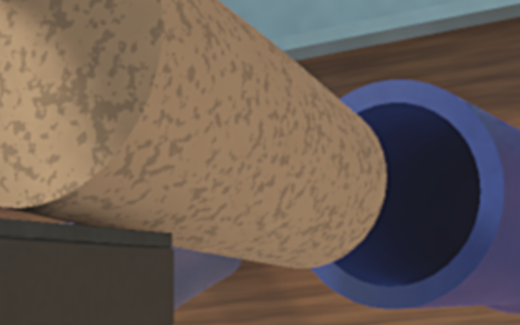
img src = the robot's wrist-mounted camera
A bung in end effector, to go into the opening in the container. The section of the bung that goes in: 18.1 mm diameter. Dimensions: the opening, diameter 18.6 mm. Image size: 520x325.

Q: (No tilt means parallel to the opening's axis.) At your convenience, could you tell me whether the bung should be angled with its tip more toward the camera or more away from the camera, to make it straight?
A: Away
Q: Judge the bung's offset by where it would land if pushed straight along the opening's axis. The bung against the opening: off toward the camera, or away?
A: away
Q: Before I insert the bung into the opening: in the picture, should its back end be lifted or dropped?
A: Dropped
